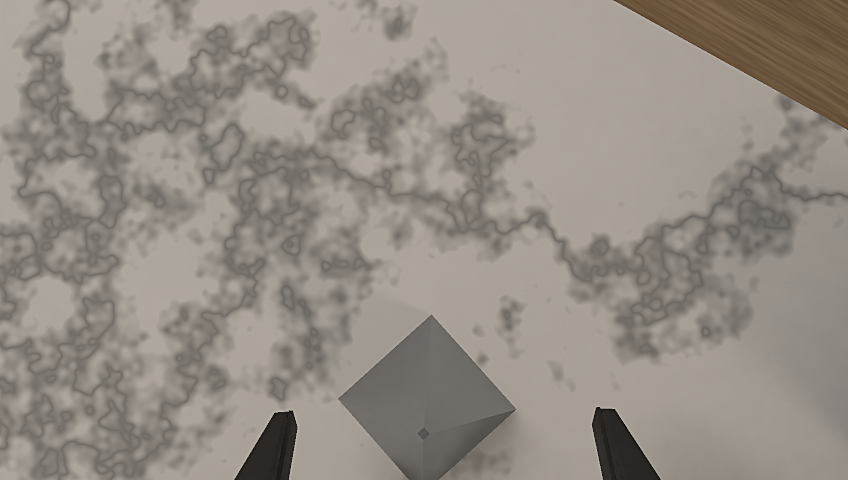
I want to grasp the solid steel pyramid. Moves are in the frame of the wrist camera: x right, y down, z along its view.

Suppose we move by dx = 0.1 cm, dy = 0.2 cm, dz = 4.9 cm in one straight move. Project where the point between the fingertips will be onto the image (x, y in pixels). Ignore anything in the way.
[443, 377]

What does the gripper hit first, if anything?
The table

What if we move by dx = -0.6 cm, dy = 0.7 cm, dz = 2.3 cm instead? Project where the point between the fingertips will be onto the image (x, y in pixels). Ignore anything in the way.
[412, 420]

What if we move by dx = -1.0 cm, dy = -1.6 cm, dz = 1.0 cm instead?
[392, 324]

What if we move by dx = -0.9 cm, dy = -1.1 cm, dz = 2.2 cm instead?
[400, 342]

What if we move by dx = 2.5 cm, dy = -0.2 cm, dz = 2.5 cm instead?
[549, 380]

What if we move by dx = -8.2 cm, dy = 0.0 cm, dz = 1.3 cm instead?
[51, 400]
